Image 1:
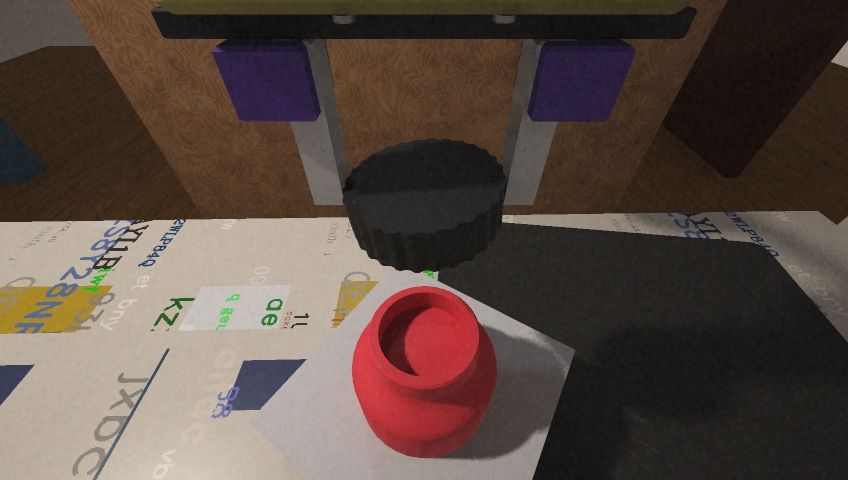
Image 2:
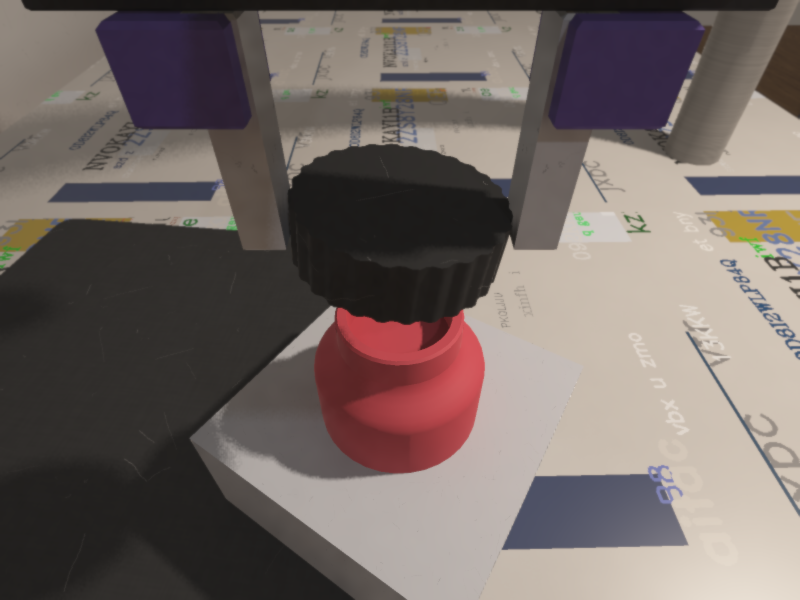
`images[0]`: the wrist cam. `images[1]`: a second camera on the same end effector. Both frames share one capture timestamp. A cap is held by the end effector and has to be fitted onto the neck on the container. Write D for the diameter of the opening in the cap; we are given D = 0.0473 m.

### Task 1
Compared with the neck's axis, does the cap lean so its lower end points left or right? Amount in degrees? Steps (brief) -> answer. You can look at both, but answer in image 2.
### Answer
Lower end at [395, 249]
10 mm back along its center line: [399, 217]
If it were straight, that would be at [395, 217]
The difference has a component of 4.4 px right
At about 4.09 px/mm, that's 4.4 / 4.09 = 1.1 mm
Its back end leans asin(1.1 / 10) = 6° that way, so its lower end points left
So: Left, 6°

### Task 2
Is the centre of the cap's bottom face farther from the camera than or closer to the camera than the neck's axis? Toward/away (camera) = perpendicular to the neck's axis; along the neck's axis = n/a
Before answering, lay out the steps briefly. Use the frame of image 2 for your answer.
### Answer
Image 2: lower end at [395, 249], neck at [399, 312]
Image 1: lower end at [427, 215], neck at [424, 330]
Let g be the gap along the axis, d the offset away from image 2's camera, and s the offset to the right in image 2
s ≈ -1.0 mm
In image 2 it looks 16.2 mm out along the axis: 0.7 g + 0.71 d = 16.2
In image 1 it looks 39.7 mm out along the axis: 0.49 g - 0.87 d - 0.01 s = 39.7
Solving: g = 44.2 mm, d = -20.7 mm
So: Closer

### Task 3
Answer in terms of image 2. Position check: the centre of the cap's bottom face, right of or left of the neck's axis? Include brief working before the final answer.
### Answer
Lower end at [395, 249], neck at [399, 312]
Gap along the axis ≈ 44.1 mm
Pushed straight on, it lands at [396, 357]
Its miss has a component of 3.0 px left
Scale that way ≈ 2.93 px/mm
Offset = 3.0 / 2.93 = 1.0 mm
So: Left
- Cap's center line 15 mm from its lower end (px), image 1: [422, 180]
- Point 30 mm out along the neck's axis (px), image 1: [424, 285]
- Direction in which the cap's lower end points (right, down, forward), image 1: [0.11, 0.71, 0.70]
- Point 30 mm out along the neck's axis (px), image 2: [399, 244]
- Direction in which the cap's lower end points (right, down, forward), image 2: [-0.11, 0.71, 0.69]
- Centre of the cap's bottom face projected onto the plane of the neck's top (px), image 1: [426, 289]
